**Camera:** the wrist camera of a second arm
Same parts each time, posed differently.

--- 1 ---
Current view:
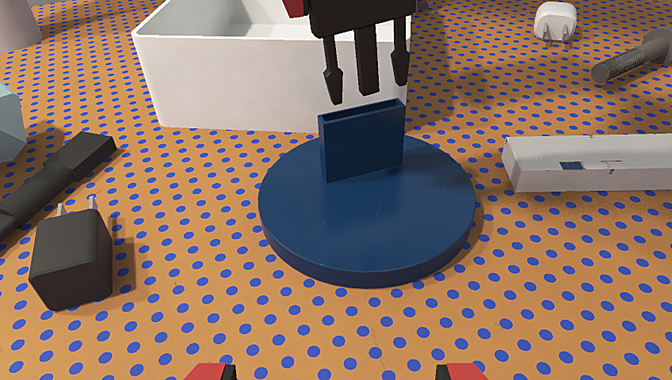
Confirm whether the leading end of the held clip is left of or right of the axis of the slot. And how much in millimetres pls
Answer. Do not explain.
right, 2.9 mm
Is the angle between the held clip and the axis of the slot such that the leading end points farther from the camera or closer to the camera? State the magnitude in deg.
farther, 2 deg
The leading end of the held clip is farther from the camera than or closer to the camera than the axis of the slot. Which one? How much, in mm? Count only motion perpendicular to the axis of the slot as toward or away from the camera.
closer, 8.8 mm
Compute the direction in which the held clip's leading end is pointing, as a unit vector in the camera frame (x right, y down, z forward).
[0.11, 0.74, 0.66]

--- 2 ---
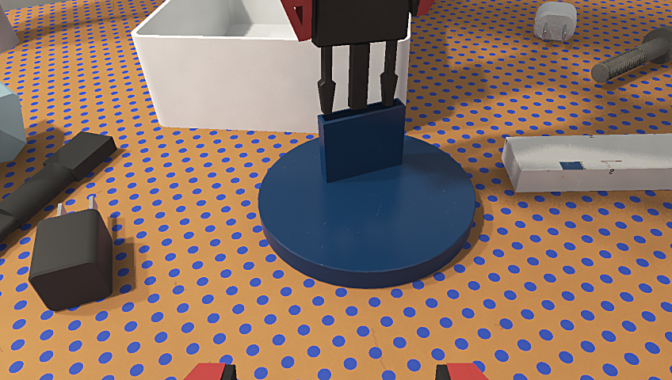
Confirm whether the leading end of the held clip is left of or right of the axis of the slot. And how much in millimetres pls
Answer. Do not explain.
left, 2.0 mm
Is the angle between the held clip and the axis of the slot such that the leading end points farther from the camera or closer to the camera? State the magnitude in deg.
closer, 7 deg
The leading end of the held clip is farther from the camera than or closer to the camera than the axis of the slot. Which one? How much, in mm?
closer, 1.0 mm
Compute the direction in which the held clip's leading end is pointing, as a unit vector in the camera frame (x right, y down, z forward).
[-0.01, 0.84, 0.55]

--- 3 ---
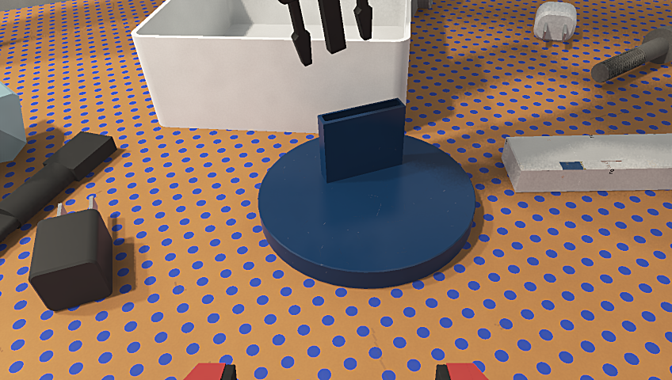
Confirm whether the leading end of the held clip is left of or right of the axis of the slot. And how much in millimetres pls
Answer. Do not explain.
left, 10.1 mm
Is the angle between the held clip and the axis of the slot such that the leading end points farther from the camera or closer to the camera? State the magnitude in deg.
farther, 10 deg
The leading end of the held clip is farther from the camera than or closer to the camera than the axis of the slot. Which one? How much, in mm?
farther, 8.2 mm
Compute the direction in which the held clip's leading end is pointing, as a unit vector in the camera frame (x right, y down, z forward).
[0.14, 0.63, 0.76]

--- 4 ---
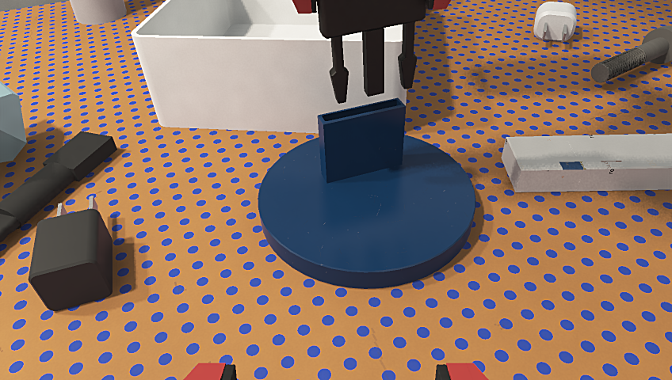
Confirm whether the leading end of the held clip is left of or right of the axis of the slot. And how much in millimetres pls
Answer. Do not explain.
right, 4.8 mm
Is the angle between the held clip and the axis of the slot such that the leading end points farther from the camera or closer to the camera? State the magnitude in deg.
farther, 4 deg
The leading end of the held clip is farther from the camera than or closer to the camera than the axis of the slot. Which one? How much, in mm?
closer, 6.9 mm
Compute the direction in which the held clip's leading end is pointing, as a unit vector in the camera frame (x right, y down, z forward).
[0.07, 0.72, 0.69]

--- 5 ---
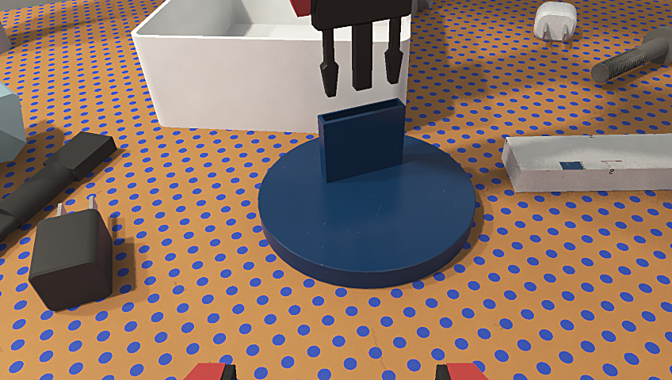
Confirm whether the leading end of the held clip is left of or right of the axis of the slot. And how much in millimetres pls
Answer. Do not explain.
0.0 mm
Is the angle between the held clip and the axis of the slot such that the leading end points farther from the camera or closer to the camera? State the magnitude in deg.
0 deg
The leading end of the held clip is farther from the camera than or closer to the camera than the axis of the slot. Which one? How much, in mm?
0.0 mm
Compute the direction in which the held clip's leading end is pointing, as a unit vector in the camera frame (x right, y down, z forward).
[0.03, 0.76, 0.64]

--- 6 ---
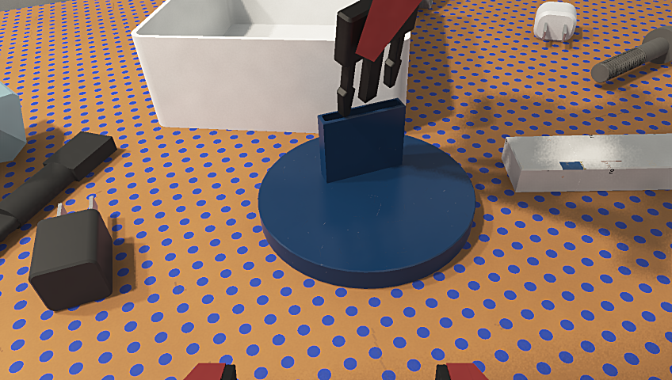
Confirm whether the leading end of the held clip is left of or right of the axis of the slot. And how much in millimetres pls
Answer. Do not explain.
right, 2.1 mm
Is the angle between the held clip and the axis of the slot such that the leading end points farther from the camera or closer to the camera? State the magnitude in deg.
farther, 14 deg
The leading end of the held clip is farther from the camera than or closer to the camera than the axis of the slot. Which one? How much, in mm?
farther, 5.2 mm
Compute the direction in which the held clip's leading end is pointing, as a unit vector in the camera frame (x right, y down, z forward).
[-0.06, 0.58, 0.81]

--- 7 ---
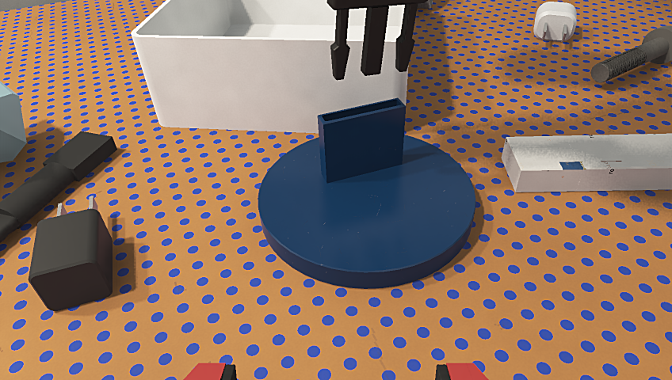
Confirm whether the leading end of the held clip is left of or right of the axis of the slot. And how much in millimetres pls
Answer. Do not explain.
right, 3.3 mm
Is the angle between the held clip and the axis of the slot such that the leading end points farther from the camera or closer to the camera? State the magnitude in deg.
farther, 1 deg
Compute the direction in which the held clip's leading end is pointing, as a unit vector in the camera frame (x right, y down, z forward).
[-0.06, 0.75, 0.66]

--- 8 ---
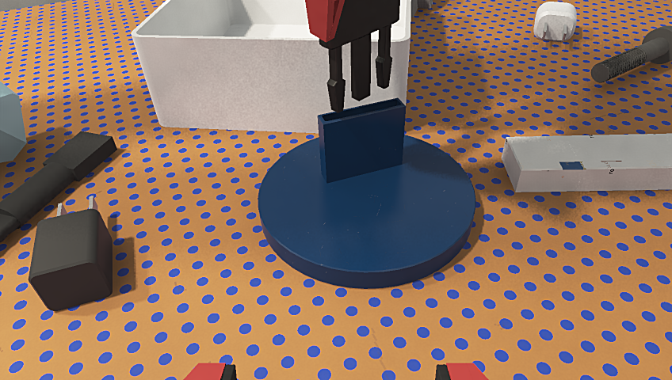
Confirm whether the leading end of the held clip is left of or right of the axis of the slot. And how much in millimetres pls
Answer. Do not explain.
left, 0.5 mm
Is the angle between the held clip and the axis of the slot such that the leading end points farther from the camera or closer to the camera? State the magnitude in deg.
0 deg
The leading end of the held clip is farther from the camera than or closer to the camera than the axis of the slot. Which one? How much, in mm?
farther, 2.5 mm
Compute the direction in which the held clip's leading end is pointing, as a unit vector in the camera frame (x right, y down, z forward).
[0.03, 0.76, 0.64]
